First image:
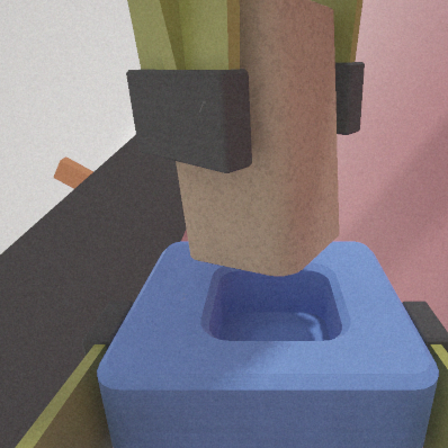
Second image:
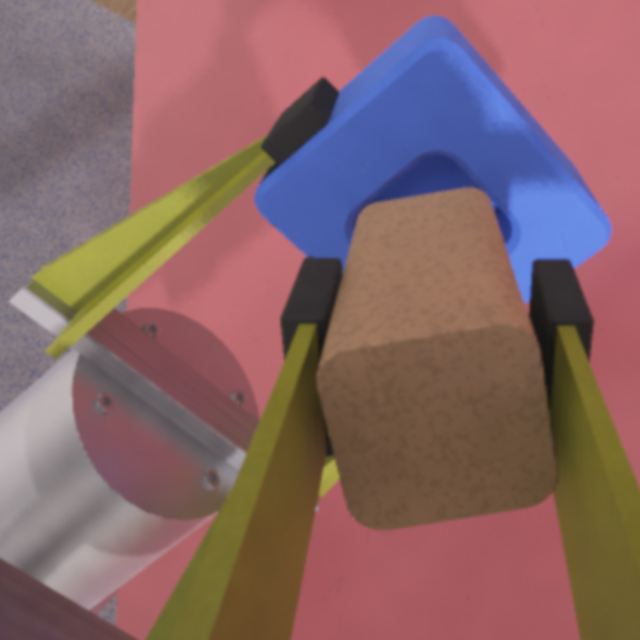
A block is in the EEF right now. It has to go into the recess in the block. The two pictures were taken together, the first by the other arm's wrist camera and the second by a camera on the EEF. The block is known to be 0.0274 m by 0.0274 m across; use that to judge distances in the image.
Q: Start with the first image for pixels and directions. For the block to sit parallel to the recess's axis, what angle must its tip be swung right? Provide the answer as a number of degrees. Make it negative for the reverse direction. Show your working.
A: Tip at [266, 243]
30 mm back along its center line: [254, 108]
If it were straight, that would be at [266, 108]
The difference has a component of 12.2 px left
At about 4.93 px/mm, that's 12.2 / 4.93 = 2.5 mm
Its rear end leans asin(2.5 / 30) = 5° that way, so its tip points right
Final answer: -5

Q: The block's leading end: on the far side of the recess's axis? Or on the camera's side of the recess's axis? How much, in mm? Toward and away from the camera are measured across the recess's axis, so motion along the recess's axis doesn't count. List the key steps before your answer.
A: The first image: tip at [266, 243], recess at [274, 295]
The second image: tip at [432, 257], recess at [433, 232]
Let g be the gap along the axis, d the offset away from the first image's camera, and s the offset to the right in the first image
s ≈ -1.9 mm
In the first image it looks 11.5 mm out along the axis: 0.83 g + 0.55 d + 0.01 s = 11.5
In the second image it looks 5.0 mm out along the axis: 0.51 g - 0.53 d + 0.68 s = 5.0
Solving: g = 13.3 mm, d = 0.9 mm
Final answer: far side, 0.9 mm

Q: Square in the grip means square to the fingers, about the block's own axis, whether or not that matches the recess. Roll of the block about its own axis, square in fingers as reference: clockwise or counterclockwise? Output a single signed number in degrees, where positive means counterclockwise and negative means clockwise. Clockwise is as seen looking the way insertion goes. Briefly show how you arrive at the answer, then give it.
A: Across its tip, its midline runs from [220, 236] to [322, 252]
Square in the fingers, that would run from [226, 233] to [316, 256]
So it's rolled about 10° counterclockwise
Final answer: 10

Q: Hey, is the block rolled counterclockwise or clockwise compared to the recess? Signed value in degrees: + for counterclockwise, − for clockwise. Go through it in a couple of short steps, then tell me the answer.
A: Across its tip, its midline runs from [220, 236] to [322, 252]
Matched to the recess, that would run from [207, 248] to [326, 239]
So it's rolled about 31° clockwise
Final answer: -31

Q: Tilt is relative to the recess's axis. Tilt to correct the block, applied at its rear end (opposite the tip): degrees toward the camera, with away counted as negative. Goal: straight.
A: 4°
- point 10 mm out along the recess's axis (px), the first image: [275, 258]
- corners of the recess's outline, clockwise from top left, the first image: [221, 265], [326, 265], [347, 335], [204, 335]
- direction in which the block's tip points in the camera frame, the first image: [0.08, 0.95, 0.31]
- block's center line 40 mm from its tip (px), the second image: [438, 392]
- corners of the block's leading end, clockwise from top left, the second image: [352, 206], [488, 183], [507, 305], [378, 327]
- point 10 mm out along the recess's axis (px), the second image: [434, 256]
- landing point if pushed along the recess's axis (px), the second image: [430, 224]
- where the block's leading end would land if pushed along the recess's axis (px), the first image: [267, 293]
